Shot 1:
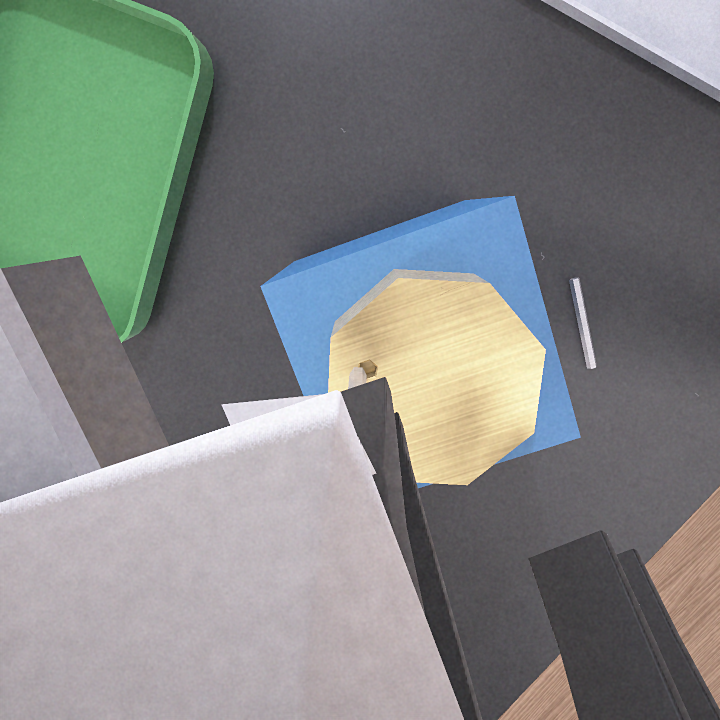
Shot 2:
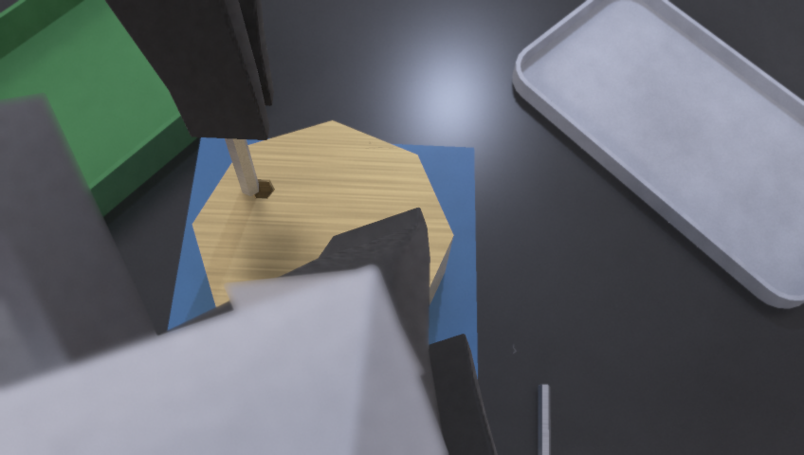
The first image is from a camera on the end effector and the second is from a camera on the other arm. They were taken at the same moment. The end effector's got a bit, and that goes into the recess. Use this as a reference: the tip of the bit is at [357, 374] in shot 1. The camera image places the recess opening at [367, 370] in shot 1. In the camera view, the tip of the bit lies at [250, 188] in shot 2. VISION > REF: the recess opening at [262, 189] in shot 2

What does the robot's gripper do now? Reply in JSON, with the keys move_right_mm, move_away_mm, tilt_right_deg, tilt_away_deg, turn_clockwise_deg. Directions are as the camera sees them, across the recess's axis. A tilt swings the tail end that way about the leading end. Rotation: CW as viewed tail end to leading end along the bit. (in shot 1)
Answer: {"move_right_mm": 3.2, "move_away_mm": -1.3, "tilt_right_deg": 0, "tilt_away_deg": 0, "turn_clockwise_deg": -23}
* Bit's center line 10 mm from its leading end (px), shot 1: [357, 382]
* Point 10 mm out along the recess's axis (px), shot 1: [367, 378]
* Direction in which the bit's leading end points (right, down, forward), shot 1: [0.01, -0.25, 0.97]
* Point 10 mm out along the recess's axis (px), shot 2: [257, 172]
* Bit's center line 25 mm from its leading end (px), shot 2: [237, 144]
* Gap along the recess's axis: 0.1 mm
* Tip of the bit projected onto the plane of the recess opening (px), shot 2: [250, 189]
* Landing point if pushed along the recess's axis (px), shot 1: [357, 373]
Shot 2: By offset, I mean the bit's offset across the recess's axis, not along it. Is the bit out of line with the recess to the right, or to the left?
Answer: left
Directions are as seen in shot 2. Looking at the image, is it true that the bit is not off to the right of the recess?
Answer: Yes
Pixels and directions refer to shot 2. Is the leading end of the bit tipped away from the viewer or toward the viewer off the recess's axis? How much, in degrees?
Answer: 0 degrees
